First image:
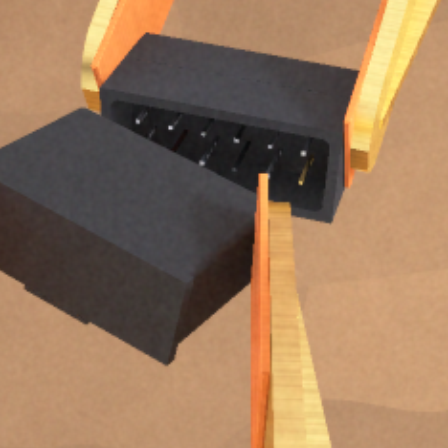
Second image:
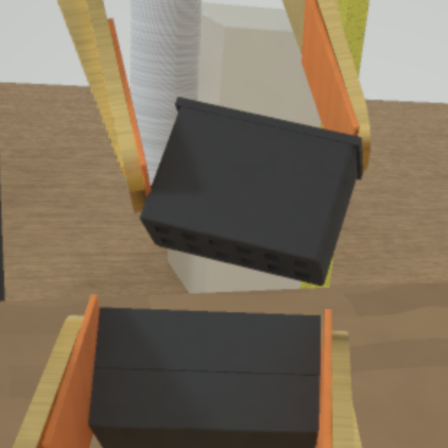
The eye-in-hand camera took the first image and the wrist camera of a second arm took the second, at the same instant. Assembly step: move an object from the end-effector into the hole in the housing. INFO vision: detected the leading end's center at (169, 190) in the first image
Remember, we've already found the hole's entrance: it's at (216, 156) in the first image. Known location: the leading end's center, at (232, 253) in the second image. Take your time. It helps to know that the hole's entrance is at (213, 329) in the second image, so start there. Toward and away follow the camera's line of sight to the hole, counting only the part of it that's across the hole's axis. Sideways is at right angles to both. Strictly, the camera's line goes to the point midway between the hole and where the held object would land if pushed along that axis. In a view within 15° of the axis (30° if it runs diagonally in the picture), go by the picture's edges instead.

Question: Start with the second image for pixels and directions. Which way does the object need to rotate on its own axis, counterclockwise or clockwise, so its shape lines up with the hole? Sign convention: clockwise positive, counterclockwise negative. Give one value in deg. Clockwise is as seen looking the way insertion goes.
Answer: -8
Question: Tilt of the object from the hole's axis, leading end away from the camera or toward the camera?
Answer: away
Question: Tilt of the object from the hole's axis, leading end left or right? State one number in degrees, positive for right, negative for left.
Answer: -15
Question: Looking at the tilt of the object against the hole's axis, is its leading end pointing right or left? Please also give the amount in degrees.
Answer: 15 degrees left
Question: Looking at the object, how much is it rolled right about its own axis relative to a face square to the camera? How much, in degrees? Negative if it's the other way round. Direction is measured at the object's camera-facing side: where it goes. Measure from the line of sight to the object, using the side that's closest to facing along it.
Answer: -16
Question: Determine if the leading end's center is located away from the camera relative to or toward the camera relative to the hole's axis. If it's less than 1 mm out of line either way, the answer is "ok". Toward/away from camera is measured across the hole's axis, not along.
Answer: toward
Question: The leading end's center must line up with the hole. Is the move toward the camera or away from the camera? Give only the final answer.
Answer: away
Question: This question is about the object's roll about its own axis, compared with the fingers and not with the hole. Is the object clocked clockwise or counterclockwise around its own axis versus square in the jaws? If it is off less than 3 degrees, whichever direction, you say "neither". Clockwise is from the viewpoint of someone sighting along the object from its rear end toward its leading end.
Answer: clockwise
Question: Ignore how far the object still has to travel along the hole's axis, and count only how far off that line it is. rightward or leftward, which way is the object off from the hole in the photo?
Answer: rightward
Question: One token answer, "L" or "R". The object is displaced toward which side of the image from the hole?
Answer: R
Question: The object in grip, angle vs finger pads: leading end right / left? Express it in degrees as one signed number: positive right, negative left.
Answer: -30
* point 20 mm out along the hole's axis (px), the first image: (182, 216)
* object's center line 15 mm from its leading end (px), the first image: (115, 225)
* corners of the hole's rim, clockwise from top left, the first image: (110, 98), (330, 140), (322, 213), (110, 170)
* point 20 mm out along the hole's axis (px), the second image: (217, 241)
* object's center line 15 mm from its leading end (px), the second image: (254, 190)
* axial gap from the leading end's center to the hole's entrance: 16.4 mm
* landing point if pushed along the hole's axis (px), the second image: (229, 325)
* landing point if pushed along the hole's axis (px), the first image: (198, 142)
